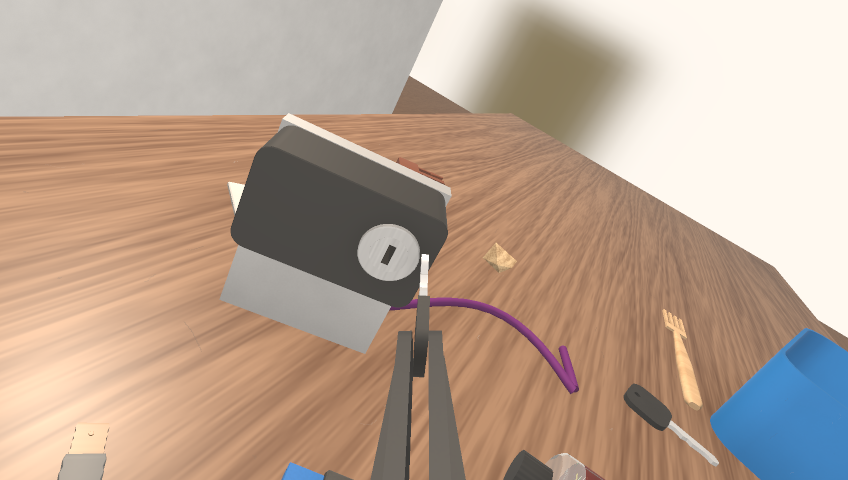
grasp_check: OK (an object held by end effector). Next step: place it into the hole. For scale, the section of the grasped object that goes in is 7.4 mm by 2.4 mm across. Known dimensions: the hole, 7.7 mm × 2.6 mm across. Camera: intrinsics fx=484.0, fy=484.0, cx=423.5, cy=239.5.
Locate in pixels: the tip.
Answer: (425, 256)
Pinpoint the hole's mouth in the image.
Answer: (388, 255)
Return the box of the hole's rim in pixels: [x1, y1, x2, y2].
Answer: [380, 244, 396, 265]
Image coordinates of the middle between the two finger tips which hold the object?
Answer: (420, 341)
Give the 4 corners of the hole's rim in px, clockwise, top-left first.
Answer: (389, 244), (396, 247), (387, 265), (380, 262)
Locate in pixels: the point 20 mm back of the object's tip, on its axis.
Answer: (422, 301)
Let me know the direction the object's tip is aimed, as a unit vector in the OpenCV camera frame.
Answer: [0.04, -0.66, 0.75]
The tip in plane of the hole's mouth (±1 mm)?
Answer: yes
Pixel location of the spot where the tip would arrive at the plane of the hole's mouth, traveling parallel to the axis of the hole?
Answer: (425, 255)
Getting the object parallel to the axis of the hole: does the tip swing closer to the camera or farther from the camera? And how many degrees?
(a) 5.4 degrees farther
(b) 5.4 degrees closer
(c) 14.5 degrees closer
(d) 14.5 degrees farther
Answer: d
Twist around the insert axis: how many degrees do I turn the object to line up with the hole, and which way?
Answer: 21.6°, clockwise
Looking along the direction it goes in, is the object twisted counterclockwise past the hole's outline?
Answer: Yes.
